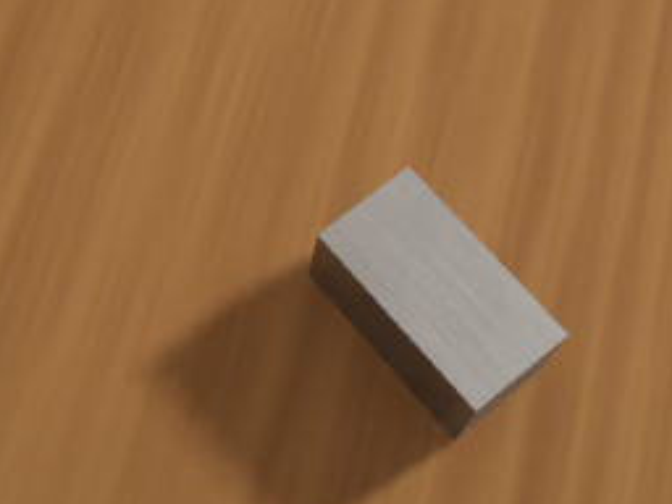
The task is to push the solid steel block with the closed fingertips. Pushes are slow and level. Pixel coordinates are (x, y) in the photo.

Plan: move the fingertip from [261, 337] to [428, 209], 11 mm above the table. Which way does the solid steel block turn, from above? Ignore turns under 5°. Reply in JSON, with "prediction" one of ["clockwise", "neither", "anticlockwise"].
{"prediction": "clockwise"}
